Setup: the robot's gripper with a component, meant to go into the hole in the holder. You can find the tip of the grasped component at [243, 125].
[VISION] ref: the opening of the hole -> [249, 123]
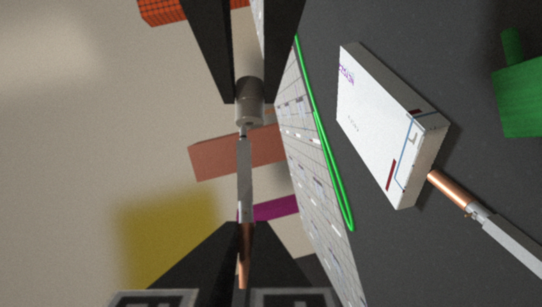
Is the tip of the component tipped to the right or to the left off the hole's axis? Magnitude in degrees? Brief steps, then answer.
Tip at [243, 125]
50 mm back along its center line: [246, 229]
If it were straight, that would be at [242, 229]
The difference has a component of 4.3 px to the right
At about 2.28 px/mm, that's 4.3 / 2.28 = 1.9 mm
Its tail end leans asin(1.9 / 50) = 2° that way, so its tip points to the left
So: 2 degrees left

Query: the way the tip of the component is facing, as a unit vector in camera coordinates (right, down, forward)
[-0.06, -0.94, 0.32]

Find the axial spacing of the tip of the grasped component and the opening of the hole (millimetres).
1.2

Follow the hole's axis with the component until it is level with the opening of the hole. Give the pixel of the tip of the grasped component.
[243, 123]
